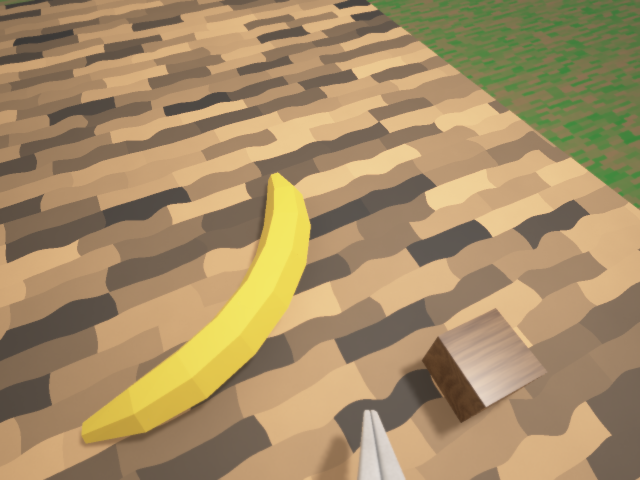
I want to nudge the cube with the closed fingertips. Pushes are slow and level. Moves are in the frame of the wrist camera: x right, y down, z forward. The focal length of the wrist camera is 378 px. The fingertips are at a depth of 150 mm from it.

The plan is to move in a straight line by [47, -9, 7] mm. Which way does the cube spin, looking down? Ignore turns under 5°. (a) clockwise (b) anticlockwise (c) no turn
b
